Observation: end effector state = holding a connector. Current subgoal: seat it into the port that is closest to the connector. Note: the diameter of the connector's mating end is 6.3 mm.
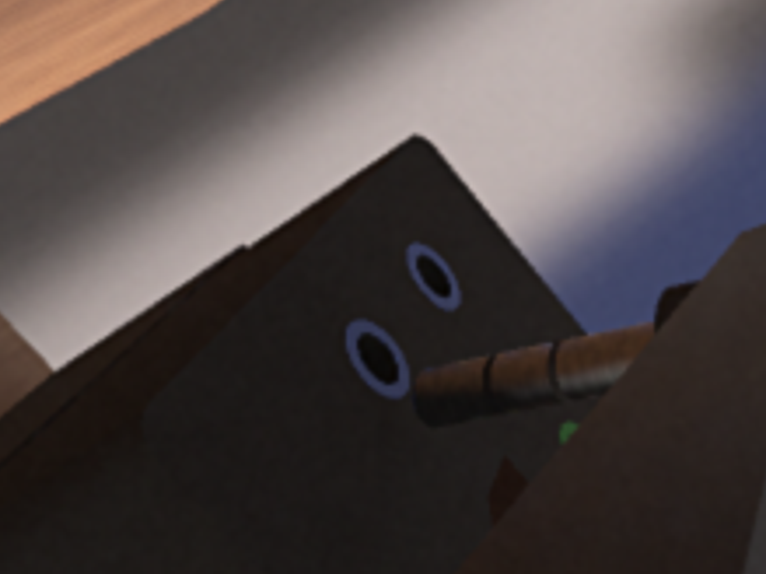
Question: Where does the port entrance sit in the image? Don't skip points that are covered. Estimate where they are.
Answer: x=378, y=358
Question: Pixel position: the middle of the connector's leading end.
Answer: x=424, y=399
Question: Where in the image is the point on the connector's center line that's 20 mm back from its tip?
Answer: x=593, y=365
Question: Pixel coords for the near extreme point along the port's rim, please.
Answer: x=364, y=367
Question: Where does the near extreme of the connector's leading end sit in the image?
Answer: x=412, y=406
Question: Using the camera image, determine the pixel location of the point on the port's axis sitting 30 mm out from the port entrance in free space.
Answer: x=600, y=210
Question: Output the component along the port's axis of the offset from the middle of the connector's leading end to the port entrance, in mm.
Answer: 3.9 mm
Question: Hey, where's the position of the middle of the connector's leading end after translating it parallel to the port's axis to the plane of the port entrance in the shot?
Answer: x=394, y=419
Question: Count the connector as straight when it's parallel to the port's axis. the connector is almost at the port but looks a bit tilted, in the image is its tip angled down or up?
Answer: its tip is angled up.
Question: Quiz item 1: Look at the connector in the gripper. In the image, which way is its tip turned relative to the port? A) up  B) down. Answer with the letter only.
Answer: A
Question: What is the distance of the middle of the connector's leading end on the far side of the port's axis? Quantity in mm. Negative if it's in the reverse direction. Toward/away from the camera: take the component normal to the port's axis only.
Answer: -4.0
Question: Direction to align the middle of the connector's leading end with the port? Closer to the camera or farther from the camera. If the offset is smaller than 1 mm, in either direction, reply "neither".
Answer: farther
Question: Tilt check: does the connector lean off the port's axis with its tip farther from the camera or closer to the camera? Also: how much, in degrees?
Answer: farther, 9°
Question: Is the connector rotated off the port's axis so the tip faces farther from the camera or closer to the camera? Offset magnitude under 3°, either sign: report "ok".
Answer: farther
